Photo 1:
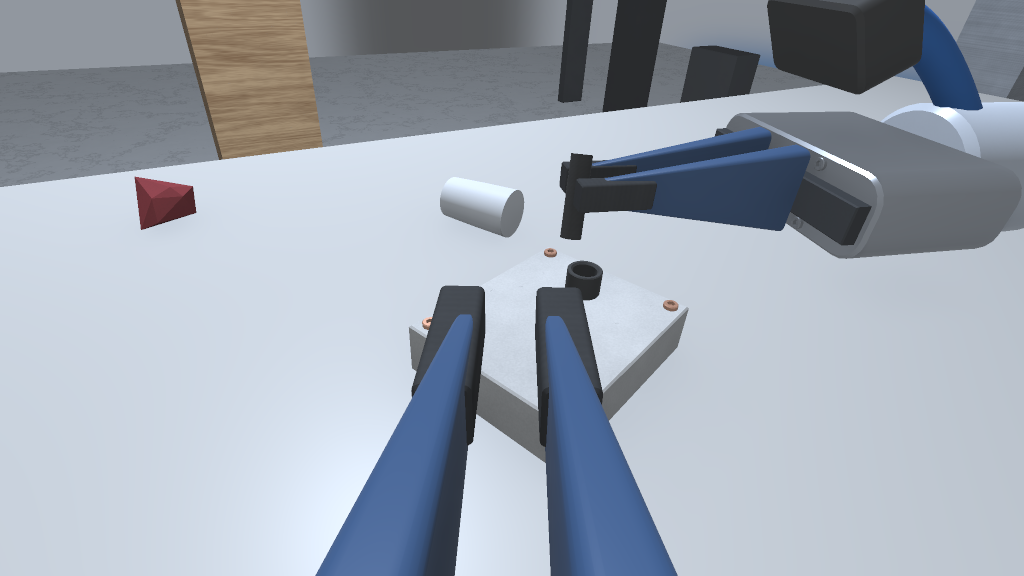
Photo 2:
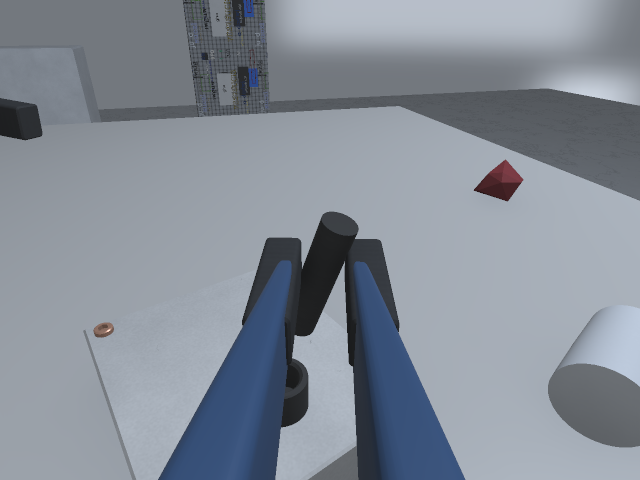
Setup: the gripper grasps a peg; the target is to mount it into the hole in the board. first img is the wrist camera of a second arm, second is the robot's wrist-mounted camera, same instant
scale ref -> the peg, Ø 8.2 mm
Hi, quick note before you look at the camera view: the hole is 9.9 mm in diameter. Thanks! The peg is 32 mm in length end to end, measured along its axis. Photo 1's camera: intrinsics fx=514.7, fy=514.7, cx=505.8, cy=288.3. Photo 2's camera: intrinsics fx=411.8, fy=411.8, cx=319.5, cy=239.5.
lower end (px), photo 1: x=570, y=238
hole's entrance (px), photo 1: x=585, y=269
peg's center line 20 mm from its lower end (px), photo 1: x=577, y=185
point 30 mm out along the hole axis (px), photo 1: x=595, y=198
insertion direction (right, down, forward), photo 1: [-0.04, 0.83, 0.55]
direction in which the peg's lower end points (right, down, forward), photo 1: [-0.10, 0.96, 0.26]
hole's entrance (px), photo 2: x=280, y=375
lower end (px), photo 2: x=299, y=323
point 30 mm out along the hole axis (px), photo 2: x=274, y=275
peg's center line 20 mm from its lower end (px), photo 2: x=323, y=264
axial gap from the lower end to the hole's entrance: 11.9 mm
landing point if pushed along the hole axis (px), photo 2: x=299, y=358
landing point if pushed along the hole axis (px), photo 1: x=567, y=264
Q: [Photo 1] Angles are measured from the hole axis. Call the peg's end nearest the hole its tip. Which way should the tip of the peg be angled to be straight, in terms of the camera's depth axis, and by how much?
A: Away from the camera, 19°
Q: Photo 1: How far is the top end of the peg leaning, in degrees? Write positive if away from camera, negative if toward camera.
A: +19°
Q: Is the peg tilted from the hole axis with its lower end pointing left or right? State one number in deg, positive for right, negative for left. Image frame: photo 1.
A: 0
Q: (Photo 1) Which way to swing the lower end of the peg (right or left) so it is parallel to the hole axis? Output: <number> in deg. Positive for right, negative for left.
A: 0
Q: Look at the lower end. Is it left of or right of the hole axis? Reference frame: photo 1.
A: left
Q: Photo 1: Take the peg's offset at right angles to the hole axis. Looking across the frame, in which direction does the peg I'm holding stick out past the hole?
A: To the left.
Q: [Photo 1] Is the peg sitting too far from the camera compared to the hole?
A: Yes
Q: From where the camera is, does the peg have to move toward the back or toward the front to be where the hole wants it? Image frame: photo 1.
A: front
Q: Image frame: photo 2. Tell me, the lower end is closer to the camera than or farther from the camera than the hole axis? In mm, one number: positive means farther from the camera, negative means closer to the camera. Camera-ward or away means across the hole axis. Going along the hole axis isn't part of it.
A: 5.5
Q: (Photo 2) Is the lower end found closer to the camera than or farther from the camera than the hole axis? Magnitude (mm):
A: 5.5 mm farther
